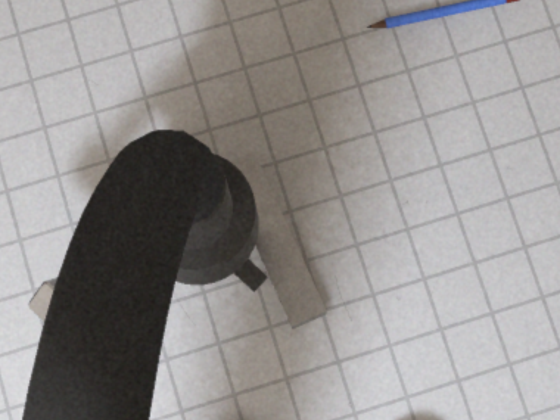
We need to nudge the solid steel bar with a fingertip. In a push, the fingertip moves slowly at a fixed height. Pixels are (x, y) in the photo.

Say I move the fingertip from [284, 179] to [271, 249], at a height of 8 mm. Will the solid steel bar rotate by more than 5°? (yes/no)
yes
